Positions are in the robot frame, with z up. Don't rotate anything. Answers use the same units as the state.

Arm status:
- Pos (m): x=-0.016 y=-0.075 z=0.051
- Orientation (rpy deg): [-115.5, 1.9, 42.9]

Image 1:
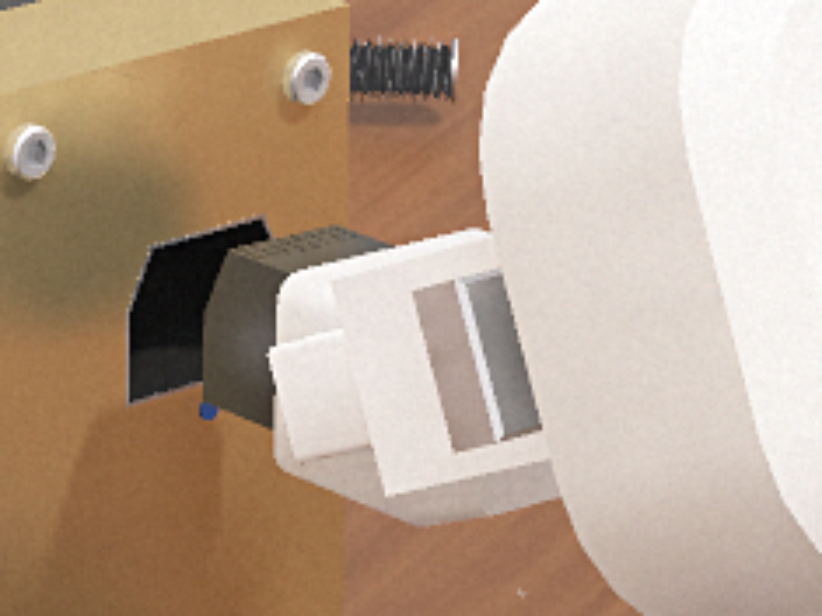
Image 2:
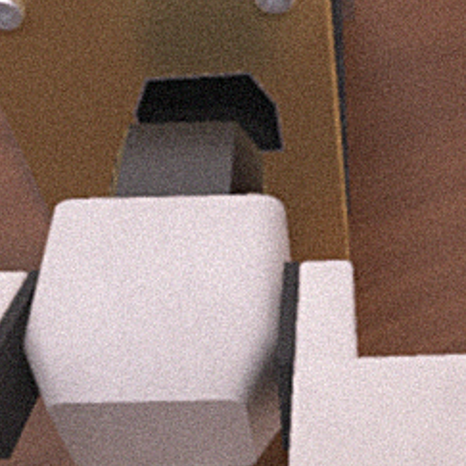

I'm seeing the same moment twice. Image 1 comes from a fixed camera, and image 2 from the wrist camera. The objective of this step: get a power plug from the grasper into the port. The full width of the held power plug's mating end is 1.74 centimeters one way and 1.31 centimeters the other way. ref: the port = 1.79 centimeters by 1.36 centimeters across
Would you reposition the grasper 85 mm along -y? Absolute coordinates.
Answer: x=-0.016 y=-0.160 z=0.051
